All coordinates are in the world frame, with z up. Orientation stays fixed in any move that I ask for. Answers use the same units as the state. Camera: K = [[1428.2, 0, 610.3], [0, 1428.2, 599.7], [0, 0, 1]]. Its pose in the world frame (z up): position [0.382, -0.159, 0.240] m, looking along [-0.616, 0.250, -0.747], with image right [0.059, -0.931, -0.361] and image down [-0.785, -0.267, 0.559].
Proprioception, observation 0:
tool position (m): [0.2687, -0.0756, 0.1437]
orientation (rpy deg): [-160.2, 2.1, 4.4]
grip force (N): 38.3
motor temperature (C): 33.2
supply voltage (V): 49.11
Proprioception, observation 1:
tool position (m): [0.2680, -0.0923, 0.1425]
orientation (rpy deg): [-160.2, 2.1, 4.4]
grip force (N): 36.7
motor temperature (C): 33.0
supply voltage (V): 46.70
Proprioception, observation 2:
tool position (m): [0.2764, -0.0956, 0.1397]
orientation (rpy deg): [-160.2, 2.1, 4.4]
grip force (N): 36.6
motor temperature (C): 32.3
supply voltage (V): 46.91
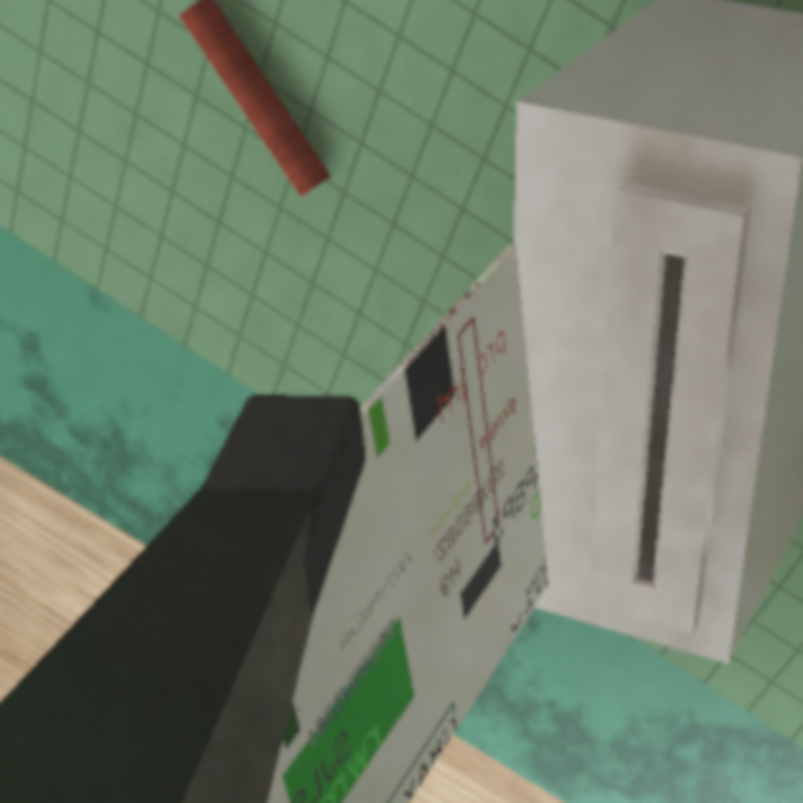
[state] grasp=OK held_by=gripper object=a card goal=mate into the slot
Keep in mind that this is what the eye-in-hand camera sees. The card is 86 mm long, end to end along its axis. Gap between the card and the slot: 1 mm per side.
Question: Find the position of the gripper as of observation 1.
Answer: [0.2680, -0.0923, 0.1425]

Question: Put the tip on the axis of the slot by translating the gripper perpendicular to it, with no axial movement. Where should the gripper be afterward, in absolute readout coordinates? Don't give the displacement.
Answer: [0.2661, -0.1061, 0.1397]

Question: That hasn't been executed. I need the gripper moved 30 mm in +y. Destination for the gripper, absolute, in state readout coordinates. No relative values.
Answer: [0.2764, -0.0656, 0.1397]
